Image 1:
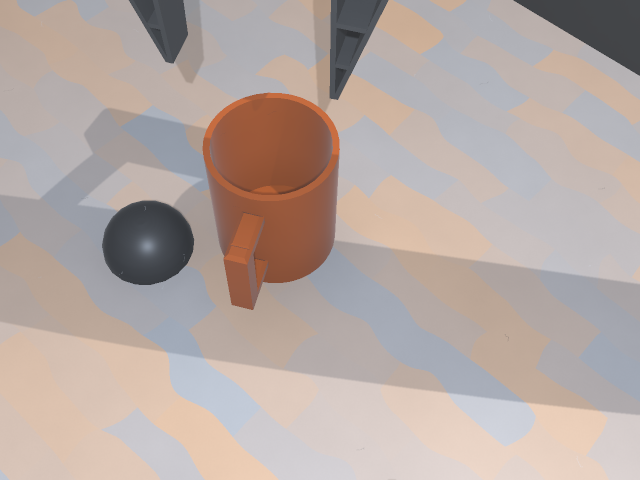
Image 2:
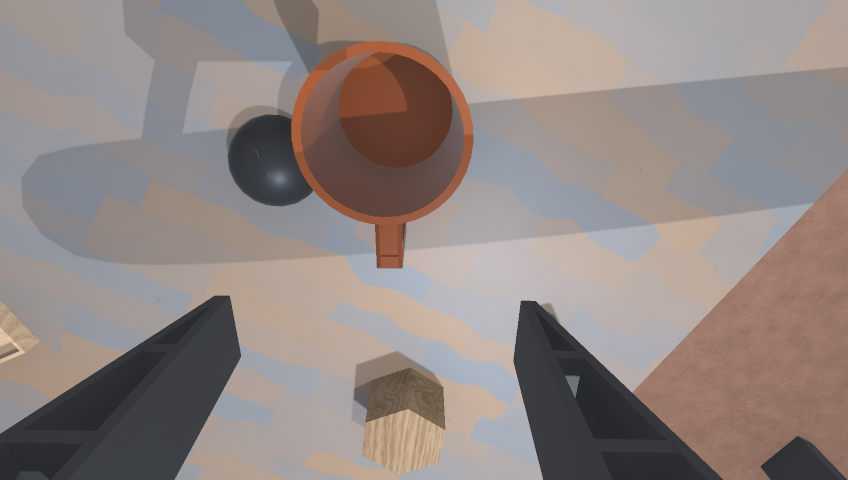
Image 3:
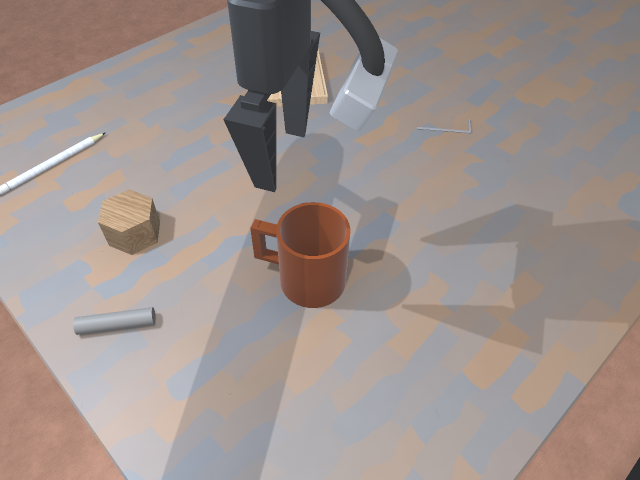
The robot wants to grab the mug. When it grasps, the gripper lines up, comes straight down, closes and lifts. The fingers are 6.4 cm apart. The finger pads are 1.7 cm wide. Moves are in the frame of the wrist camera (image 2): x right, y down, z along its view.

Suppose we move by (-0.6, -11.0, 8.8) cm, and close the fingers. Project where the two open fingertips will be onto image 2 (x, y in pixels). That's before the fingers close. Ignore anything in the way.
(310, 29) and (459, 32)

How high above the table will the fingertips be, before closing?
4.1 cm

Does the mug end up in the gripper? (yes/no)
no

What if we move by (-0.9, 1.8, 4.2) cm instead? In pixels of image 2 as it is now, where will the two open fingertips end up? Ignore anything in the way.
(262, 356) and (460, 360)

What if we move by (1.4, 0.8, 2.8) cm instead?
(326, 335) and (545, 339)

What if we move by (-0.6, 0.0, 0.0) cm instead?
(209, 326) and (490, 331)
